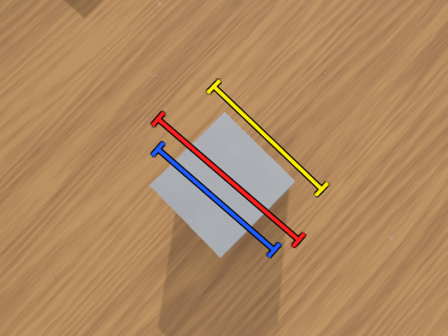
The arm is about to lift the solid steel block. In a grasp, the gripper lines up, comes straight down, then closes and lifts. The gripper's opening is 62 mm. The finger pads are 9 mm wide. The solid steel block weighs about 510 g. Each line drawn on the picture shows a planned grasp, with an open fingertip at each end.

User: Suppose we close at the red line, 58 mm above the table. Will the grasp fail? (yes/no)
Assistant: yes
